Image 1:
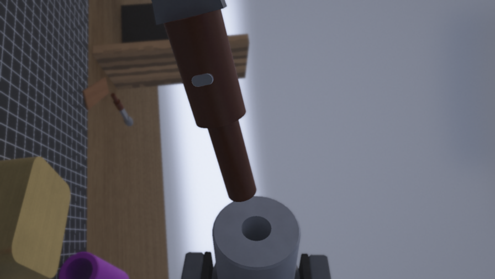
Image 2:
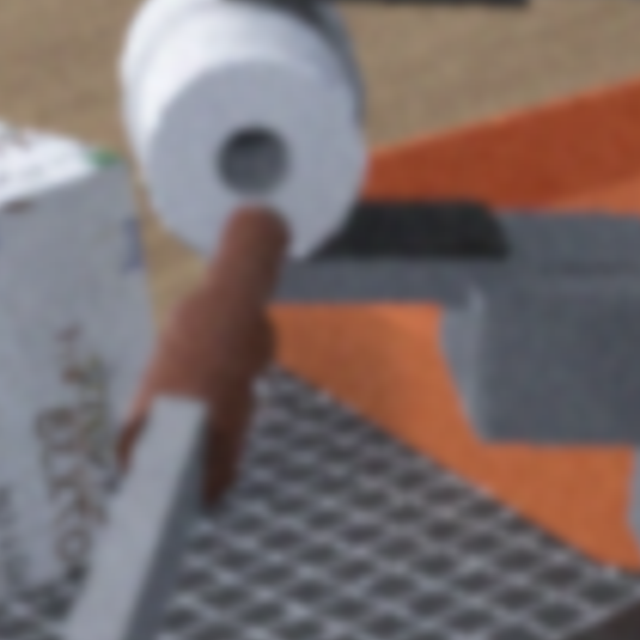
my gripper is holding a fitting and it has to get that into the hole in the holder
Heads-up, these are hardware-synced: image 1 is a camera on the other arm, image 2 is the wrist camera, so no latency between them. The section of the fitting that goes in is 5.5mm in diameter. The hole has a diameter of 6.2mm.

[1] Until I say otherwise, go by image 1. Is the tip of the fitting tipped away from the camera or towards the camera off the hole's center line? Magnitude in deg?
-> Towards, 13 degrees
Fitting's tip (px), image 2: (259, 231)
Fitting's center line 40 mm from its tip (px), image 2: (153, 527)
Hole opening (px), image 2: (254, 162)
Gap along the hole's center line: 10.5 mm
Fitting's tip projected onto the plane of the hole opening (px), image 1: (243, 228)
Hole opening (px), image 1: (256, 228)
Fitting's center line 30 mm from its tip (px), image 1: (196, 29)

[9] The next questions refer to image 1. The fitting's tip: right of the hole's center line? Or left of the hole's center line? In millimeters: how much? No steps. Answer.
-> Left, 2.6 mm

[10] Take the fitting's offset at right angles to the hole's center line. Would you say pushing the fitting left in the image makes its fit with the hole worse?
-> Yes
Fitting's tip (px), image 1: (242, 193)
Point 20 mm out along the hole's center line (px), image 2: (264, 236)
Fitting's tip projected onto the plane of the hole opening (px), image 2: (253, 193)

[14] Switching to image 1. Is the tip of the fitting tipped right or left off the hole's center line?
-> Right
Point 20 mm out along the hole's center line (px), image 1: (257, 154)
